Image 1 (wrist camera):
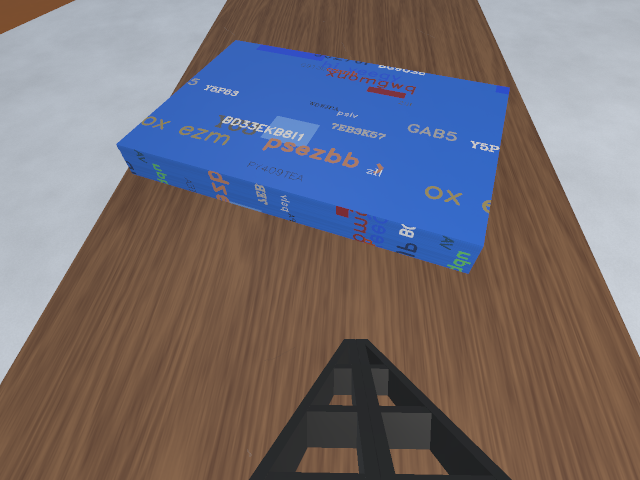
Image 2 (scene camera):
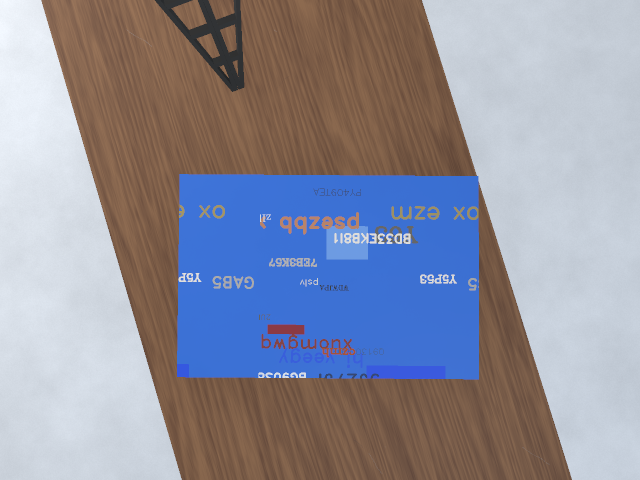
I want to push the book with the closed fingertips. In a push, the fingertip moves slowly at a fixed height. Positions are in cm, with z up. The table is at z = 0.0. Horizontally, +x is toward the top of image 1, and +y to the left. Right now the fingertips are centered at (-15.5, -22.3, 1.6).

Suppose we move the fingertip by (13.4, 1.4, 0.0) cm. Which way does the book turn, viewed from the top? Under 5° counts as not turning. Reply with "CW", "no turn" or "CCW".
no turn

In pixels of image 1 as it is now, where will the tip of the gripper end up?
(320, 135)
